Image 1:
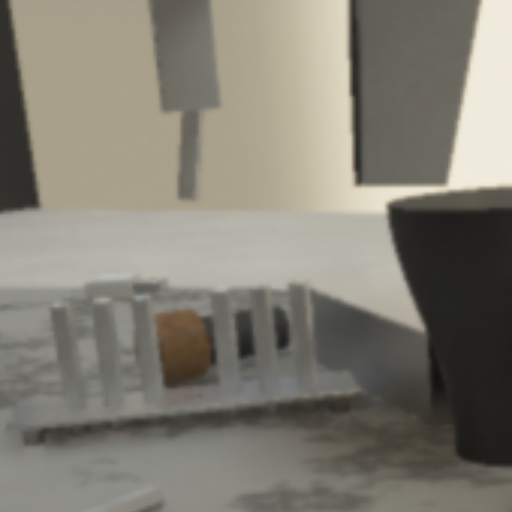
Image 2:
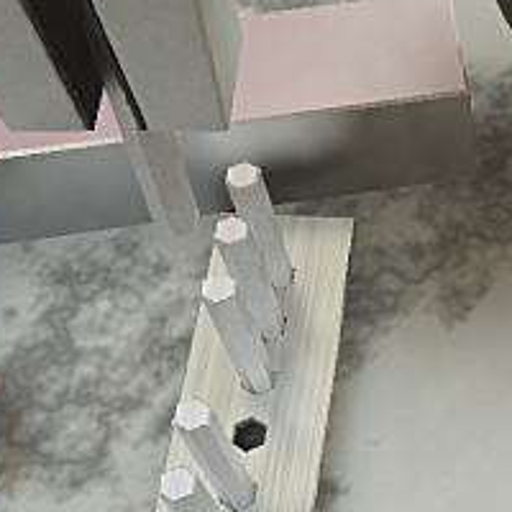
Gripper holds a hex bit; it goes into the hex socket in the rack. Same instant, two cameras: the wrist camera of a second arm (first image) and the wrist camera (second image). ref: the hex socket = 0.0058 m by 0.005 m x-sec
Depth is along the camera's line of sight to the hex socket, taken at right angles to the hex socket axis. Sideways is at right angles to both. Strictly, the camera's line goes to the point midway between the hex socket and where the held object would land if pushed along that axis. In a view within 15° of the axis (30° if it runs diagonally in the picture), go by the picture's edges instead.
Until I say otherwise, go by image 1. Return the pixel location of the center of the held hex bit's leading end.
[188, 200]
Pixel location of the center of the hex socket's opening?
[193, 396]
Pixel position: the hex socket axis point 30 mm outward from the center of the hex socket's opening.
[179, 279]
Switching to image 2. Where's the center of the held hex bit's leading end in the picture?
[178, 224]
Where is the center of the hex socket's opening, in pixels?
[249, 434]
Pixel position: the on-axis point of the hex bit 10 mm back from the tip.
[156, 159]
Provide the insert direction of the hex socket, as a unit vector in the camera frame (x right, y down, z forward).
[0.00, 0.46, 0.89]
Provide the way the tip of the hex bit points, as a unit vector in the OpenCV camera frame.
[0.00, 0.61, 0.79]
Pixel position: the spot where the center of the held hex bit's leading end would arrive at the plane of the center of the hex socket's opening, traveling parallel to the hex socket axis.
[264, 409]
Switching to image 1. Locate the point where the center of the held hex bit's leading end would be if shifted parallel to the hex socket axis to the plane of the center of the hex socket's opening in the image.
[210, 396]
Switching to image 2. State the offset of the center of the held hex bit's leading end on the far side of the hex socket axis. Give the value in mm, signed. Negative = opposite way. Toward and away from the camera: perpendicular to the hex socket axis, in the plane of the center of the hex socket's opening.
2.9
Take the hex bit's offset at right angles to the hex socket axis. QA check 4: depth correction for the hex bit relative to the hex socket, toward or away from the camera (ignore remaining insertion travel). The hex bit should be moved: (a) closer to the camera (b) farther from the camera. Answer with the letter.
a
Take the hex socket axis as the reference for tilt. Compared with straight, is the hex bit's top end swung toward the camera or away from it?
The top end is swung away from the camera.
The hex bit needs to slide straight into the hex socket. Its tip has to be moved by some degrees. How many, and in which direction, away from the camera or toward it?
9 degrees, away from the camera.
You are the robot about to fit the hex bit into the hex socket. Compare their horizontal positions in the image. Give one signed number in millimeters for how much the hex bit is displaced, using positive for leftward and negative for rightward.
-3.8 mm
